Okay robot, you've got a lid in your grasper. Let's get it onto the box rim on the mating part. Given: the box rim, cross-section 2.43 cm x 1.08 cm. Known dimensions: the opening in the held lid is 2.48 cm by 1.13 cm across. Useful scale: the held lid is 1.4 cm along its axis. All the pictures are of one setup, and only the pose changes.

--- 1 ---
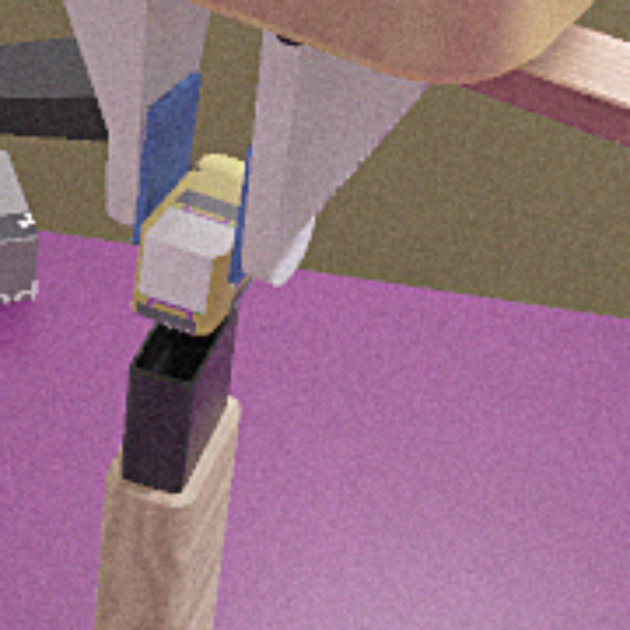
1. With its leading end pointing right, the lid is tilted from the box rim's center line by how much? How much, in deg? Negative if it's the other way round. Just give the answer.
-2
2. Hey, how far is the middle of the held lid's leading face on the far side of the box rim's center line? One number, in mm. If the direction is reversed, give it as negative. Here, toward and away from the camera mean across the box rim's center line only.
+2.0
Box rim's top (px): (185, 332)
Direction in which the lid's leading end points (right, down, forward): [-0.06, 0.74, 0.67]

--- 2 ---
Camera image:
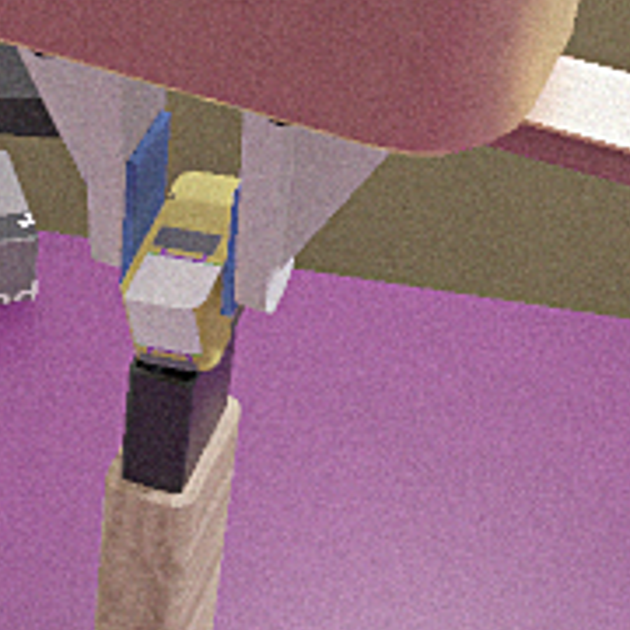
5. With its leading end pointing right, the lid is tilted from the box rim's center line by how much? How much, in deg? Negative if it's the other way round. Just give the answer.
+12
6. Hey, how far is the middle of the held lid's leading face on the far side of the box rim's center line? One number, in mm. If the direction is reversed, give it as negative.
-0.4
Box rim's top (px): (185, 332)
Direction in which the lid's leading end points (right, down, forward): [0.21, 0.58, 0.79]

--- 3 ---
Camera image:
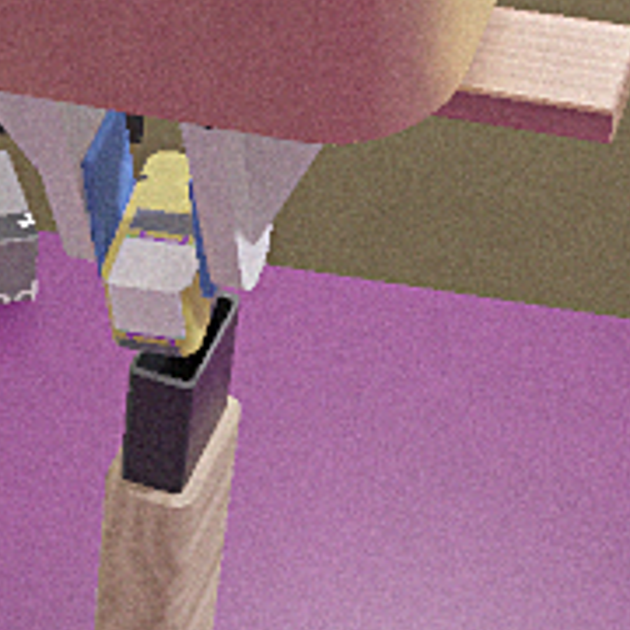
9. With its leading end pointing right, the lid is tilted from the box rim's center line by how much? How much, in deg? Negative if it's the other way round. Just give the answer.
+9
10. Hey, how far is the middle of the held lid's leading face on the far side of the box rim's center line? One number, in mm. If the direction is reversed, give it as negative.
-5.9
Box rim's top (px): (185, 332)
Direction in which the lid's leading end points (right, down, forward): [0.15, 0.57, 0.81]

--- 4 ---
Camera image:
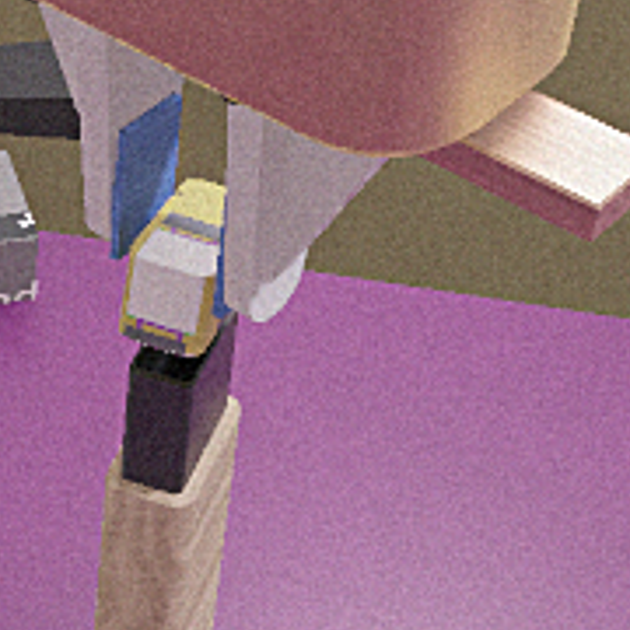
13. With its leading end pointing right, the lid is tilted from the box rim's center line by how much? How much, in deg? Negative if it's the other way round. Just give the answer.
-4
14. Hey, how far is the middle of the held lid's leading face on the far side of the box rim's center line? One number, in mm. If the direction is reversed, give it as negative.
-3.0
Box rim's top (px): (185, 332)
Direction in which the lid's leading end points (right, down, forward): [-0.10, 0.77, 0.63]

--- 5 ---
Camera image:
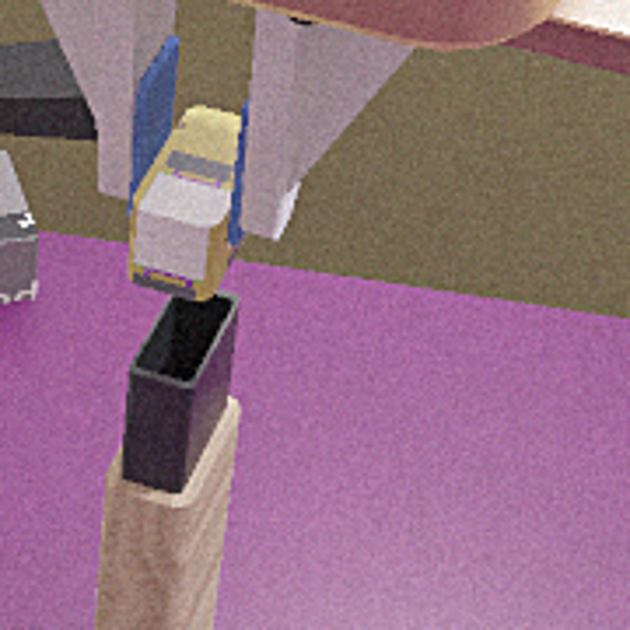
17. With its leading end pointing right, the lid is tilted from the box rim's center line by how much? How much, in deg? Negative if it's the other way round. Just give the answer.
0
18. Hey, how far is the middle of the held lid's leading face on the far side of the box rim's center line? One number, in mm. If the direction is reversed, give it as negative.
0.0
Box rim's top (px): (185, 332)
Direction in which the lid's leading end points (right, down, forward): [-0.02, 0.67, 0.74]
